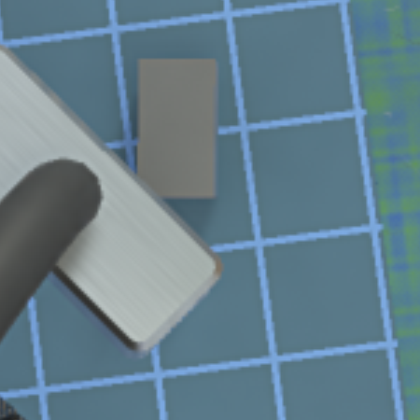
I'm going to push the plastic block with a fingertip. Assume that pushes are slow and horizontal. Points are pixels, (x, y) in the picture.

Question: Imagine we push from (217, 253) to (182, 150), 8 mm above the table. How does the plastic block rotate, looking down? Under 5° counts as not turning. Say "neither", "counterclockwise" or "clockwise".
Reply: neither
